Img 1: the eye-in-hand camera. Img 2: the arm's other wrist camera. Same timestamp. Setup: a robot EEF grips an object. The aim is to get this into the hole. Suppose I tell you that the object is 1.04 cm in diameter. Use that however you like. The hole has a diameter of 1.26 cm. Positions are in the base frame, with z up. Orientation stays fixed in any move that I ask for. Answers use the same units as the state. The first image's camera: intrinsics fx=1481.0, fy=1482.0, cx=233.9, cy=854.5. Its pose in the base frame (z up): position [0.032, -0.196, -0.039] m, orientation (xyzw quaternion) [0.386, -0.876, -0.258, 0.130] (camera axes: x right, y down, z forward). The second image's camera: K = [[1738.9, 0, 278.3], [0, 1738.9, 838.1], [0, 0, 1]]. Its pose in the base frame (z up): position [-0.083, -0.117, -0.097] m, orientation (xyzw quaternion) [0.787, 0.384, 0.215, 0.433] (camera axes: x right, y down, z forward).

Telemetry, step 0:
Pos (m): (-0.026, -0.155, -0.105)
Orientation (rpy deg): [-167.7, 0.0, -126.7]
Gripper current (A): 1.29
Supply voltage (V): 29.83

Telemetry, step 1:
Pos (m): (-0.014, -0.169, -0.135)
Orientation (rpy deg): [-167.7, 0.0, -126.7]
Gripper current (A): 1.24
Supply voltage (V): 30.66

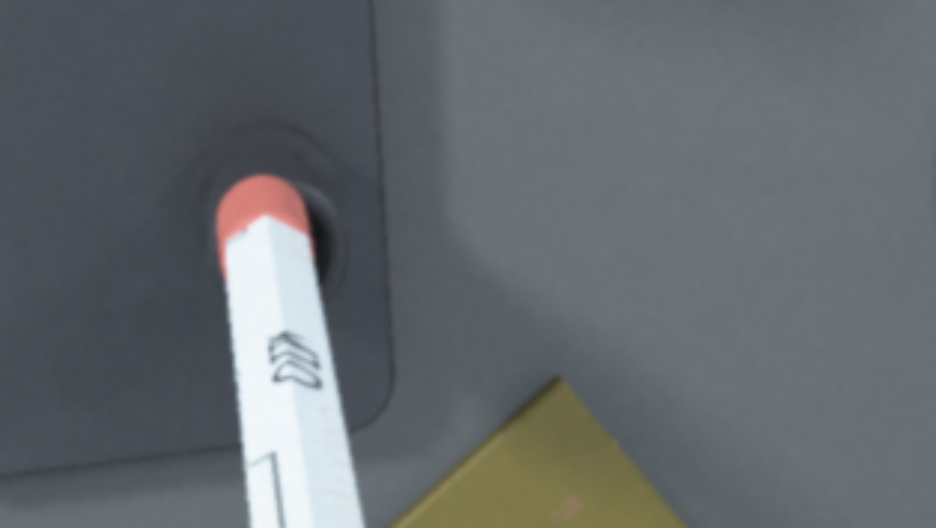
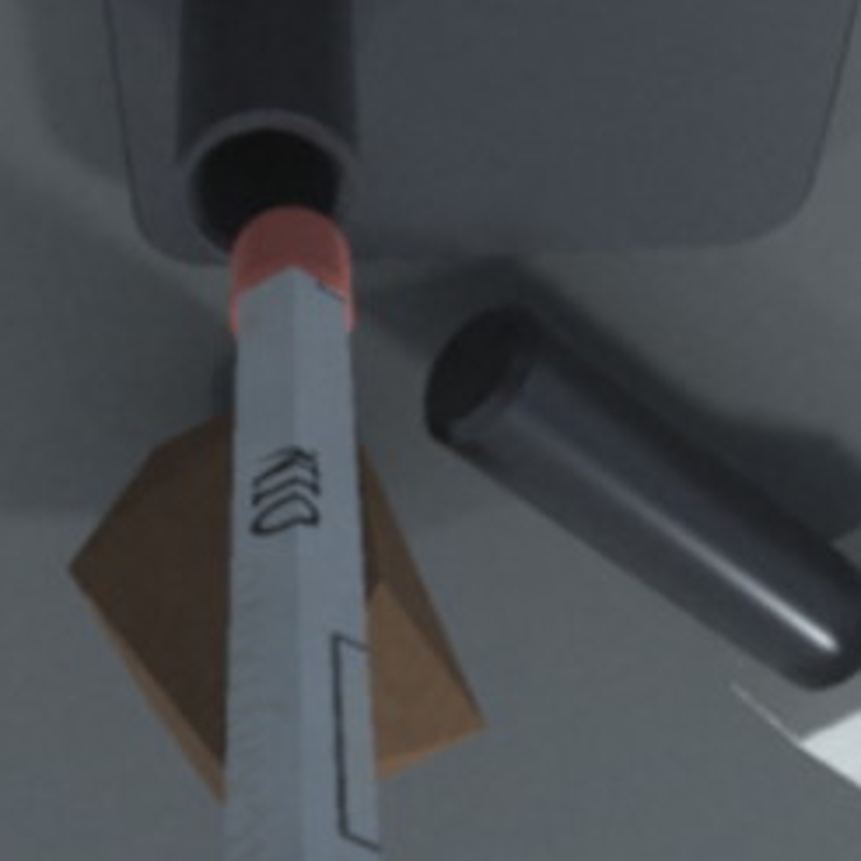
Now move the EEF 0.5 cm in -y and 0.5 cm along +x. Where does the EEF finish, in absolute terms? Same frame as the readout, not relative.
(-0.009, -0.174, -0.135)
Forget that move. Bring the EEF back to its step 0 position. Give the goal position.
(-0.026, -0.155, -0.105)
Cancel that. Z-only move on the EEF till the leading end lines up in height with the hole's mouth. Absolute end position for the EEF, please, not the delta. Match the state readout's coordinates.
(-0.014, -0.169, -0.137)
